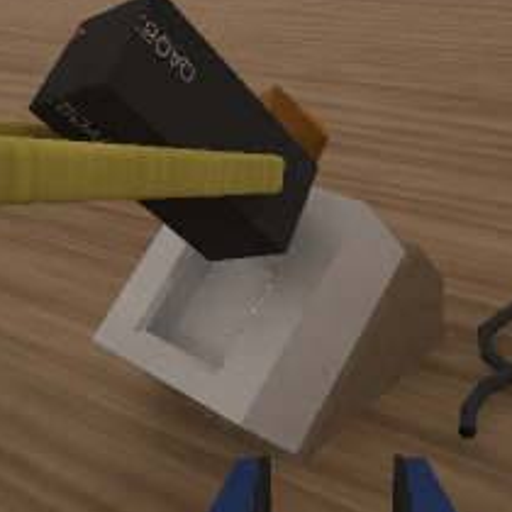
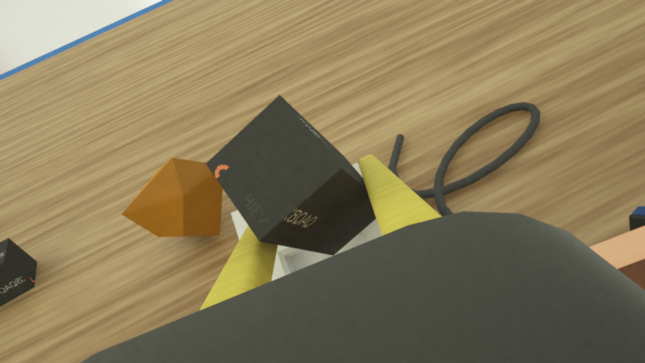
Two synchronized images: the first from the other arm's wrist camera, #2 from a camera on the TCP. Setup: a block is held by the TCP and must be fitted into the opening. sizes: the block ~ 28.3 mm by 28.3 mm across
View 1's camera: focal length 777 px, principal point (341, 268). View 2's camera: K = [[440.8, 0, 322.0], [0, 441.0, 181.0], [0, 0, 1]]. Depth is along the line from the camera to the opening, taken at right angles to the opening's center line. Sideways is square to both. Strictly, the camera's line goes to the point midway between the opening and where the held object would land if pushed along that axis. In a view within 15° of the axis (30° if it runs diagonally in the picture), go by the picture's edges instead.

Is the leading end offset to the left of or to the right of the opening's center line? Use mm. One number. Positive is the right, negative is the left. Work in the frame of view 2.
3
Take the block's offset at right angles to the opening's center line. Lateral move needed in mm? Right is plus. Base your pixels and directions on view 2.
-3 mm
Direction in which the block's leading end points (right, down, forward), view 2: [0.32, 0.21, 0.92]
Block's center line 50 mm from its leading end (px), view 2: (289, 176)
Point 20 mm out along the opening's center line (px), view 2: (327, 278)
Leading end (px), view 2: (338, 204)
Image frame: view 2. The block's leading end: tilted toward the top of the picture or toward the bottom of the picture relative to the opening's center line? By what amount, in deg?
Up, 0.1°
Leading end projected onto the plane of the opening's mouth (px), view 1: (282, 233)
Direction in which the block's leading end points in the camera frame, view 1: [0.54, 0.54, 0.65]
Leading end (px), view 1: (264, 215)
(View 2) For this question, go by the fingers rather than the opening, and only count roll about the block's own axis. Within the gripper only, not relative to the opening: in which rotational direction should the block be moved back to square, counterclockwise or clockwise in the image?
Clockwise
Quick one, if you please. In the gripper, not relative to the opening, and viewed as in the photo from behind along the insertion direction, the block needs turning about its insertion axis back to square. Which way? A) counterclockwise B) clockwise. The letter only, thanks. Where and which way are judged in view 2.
B
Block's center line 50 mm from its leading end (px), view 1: (134, 89)
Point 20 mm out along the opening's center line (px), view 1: (163, 265)
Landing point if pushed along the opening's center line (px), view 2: (341, 209)
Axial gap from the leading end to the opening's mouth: 10 mm
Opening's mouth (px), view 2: (334, 278)
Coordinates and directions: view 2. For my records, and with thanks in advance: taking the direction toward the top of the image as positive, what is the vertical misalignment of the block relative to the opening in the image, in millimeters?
+29 mm
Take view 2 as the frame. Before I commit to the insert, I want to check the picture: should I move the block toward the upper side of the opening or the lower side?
Move it toward the lower side in the picture.
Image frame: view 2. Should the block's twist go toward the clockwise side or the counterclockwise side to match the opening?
clockwise
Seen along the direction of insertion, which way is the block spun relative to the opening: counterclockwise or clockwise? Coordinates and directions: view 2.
It's spun counterclockwise.
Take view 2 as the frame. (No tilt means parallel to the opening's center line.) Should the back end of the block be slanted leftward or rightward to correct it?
It should be slanted rightward.
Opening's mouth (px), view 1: (206, 296)
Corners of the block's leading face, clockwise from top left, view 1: (244, 181), (319, 167), (286, 253), (209, 262)
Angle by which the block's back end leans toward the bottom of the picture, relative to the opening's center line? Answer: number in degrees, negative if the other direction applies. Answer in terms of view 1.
-1.4
